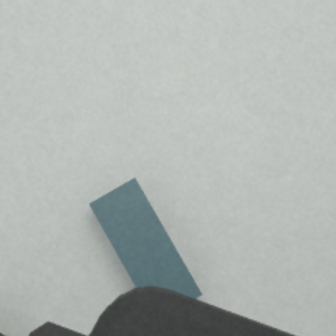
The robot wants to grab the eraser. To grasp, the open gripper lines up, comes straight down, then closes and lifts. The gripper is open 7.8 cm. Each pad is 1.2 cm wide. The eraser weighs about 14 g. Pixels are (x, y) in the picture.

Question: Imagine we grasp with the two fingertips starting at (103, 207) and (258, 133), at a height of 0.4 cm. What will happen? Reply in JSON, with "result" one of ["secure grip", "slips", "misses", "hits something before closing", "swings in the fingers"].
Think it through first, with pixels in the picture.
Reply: Way in: a finger hits the eraser at (98, 221).
Answer: {"result": "hits something before closing"}
